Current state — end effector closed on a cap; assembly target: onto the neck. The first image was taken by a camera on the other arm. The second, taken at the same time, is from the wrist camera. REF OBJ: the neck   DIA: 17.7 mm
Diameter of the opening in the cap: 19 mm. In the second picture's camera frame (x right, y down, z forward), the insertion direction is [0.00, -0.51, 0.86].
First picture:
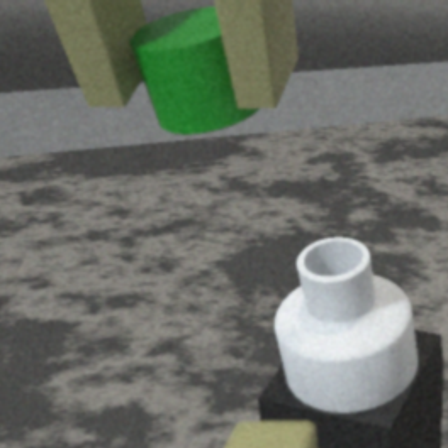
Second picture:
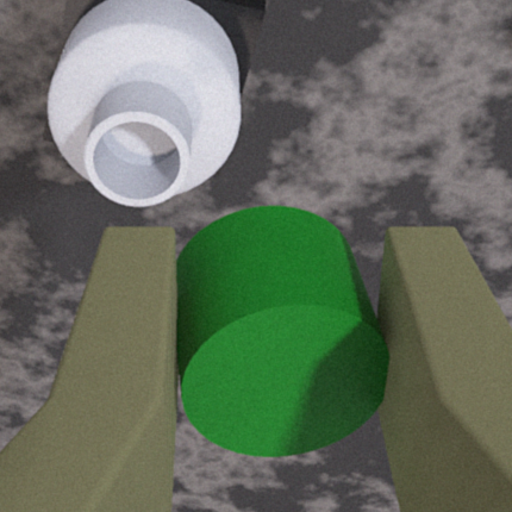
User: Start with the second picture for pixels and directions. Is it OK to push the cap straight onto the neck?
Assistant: Not yet. Swing the cap's tail end 6 degrees left and 5 degrees towards the camera, pivoting on its leading end. Shift the cap 18.5 mm left and 6.7 mm away from the camera. Then slide it straight on.
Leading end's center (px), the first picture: x=212, y=110
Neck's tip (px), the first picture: x=333, y=258
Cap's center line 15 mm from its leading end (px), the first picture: x=190, y=41
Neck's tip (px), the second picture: x=136, y=161
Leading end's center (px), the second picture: x=262, y=280
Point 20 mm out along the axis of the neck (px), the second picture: x=127, y=224
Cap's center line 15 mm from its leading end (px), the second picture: x=283, y=366
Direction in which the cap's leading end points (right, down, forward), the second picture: [-0.11, -0.58, 0.81]
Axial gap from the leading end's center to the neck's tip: 42.9 mm
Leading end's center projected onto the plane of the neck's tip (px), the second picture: x=251, y=130
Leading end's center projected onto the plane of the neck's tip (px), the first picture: x=252, y=271
